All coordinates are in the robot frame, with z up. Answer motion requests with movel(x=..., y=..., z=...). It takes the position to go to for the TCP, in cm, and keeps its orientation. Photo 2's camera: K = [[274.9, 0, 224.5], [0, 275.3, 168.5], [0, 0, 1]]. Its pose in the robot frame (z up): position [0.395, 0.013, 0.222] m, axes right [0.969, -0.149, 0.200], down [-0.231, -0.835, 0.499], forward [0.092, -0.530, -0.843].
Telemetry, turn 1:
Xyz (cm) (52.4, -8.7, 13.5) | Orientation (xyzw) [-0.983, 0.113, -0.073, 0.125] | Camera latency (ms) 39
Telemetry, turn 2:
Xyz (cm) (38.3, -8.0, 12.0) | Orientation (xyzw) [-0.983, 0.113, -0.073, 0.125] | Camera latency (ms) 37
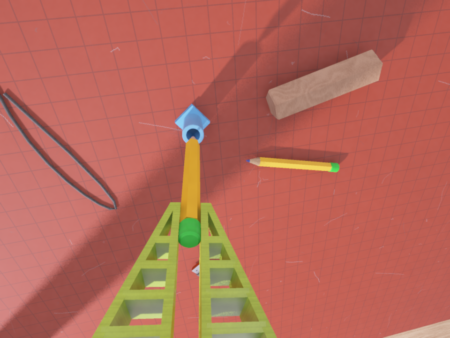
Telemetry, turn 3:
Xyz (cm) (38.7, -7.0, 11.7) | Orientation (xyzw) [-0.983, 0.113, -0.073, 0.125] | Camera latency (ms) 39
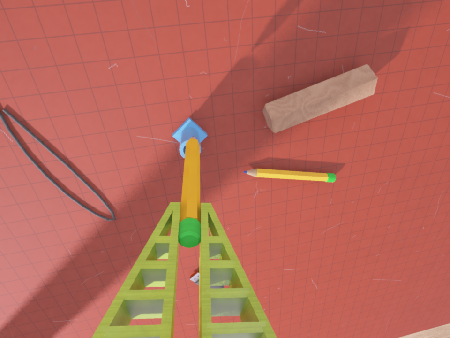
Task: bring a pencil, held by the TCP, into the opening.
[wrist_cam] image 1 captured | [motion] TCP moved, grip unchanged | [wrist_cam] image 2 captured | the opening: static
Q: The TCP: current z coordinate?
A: 11.7 cm
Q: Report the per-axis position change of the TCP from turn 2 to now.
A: (0.4, 1.0, -0.3)
